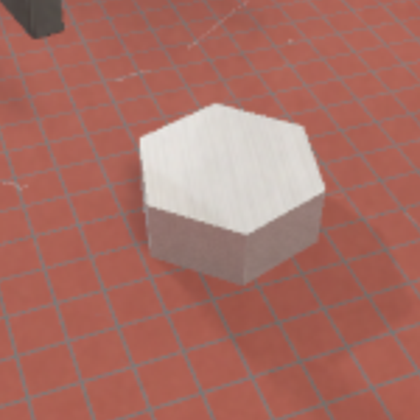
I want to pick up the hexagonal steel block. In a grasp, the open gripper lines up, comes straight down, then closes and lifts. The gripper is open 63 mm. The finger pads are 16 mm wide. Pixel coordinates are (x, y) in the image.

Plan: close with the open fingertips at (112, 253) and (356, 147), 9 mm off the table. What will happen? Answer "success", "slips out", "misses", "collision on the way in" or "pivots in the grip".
success
